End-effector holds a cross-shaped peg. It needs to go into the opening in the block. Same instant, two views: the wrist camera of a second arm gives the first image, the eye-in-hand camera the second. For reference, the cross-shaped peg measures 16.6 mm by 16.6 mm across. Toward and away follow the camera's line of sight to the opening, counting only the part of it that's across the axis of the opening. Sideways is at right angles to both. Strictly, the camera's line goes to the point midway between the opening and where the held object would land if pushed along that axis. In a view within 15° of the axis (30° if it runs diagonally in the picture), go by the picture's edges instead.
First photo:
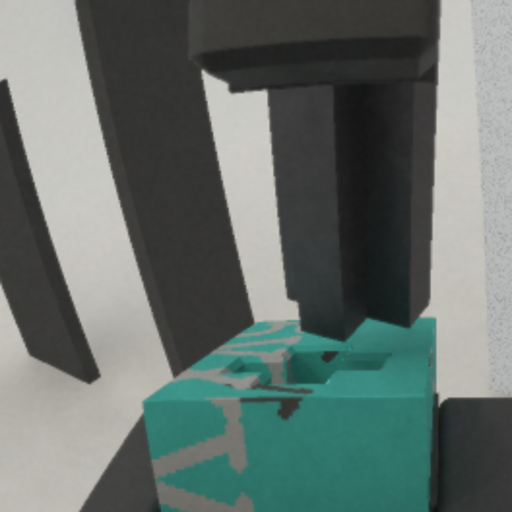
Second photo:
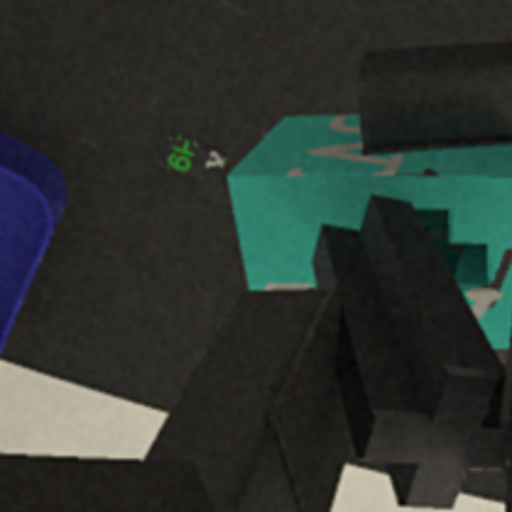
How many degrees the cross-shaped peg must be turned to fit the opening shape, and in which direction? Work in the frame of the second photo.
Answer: 20.9° counterclockwise

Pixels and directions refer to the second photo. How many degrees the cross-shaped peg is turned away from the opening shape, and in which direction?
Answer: 20.9° clockwise

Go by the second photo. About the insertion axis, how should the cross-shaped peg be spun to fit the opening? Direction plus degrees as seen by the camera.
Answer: CCW 20.9°

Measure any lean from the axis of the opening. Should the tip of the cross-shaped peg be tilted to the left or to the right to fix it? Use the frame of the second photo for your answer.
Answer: The tip should be tilted to the right.

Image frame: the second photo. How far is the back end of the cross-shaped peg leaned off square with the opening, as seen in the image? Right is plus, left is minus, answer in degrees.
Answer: 19.7°

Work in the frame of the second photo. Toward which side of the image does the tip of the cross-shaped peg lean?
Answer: Left

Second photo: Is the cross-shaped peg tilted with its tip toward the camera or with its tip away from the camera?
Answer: It's tilted 12.9° with its tip away from the camera.

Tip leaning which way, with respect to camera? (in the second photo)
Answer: Away from the camera.

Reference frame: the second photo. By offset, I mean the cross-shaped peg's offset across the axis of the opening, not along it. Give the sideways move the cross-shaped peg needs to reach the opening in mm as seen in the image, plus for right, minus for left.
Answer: +7.7 mm

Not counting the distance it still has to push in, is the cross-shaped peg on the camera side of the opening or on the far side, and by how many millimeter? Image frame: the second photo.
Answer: On the camera side, 2.2 mm.

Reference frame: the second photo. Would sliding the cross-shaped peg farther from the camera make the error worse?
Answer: No

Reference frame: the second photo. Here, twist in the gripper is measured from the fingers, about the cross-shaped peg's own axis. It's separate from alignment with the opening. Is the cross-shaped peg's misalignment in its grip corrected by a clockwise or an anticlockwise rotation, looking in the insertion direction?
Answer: Anticlockwise

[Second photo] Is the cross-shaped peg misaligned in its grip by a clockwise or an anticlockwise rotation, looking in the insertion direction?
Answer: Clockwise
